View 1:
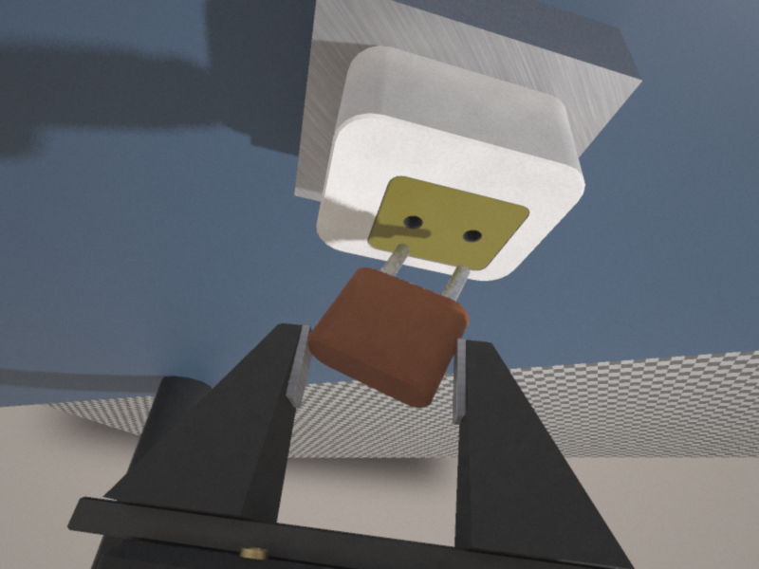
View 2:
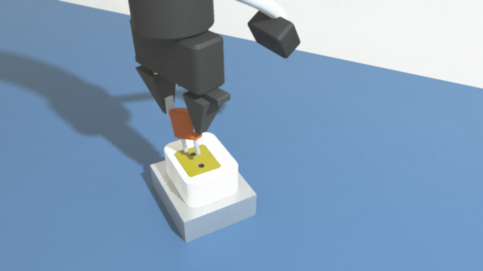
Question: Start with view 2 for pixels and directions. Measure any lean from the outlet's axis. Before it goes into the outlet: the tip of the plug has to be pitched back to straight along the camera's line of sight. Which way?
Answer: Away from the lens
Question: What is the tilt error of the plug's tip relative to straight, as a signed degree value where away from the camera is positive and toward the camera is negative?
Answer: -22°
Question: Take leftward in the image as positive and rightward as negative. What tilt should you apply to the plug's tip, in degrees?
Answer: 9°
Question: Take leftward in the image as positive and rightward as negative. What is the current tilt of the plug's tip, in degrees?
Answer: -9°
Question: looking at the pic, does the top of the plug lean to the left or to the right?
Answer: left
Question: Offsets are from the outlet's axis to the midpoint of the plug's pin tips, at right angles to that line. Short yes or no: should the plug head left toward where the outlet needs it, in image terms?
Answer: No
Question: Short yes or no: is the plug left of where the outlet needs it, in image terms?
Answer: Yes
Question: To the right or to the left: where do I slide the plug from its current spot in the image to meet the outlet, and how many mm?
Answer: To the right, 4.1 mm
